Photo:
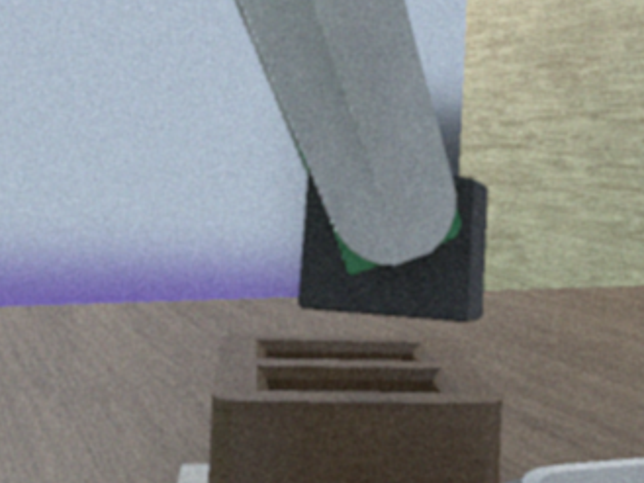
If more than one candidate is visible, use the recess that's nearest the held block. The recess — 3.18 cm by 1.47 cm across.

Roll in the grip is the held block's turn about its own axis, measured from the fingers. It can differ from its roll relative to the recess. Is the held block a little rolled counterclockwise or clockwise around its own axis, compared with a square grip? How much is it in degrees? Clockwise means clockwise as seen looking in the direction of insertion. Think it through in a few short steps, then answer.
Across its bottom, its midline runs from [314, 308] to [470, 321]
Square in the fingers, that would run from [309, 310] to [470, 320]
So it's rolled about 25° clockwise
Answer: 25° clockwise
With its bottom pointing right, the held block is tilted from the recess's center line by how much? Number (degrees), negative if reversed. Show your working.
Bottom at [390, 315]
10 mm back along its center line: [394, 258]
If it were straight, that would be at [392, 258]
The difference has a component of 1.3 px right
At about 5.61 px/mm, that's 1.3 / 5.61 = 0.2 mm
Its tail end leans asin(0.2 / 10) = 1° that way, so its bottom points left
Answer: -1
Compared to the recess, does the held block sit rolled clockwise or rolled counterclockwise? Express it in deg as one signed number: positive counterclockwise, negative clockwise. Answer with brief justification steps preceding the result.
Across its bottom, its midline runs from [314, 308] to [470, 321]
Matched to the recess, that would run from [309, 310] to [470, 320]
So it's rolled about 25° clockwise
Answer: -25
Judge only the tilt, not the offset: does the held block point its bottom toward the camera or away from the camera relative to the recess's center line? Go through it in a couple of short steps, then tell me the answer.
If it were straight, the held block would be seen about 80° from end-on
It's seen about 87° from end-on
Its tail end leans 87 - 80 = 7° away from the camera, so its bottom points toward the camera
Answer: toward
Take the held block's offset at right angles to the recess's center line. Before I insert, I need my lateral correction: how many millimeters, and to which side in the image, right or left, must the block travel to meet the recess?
6.0 mm, left
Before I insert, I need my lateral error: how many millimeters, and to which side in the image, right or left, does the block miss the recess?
6.0 mm, right
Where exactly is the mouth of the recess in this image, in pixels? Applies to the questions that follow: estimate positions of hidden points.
[354, 378]
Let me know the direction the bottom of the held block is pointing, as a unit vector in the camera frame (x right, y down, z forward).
[-0.07, 0.99, -0.16]
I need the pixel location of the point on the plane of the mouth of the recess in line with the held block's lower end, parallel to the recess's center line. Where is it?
[387, 387]
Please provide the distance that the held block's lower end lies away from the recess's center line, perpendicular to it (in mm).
8.0
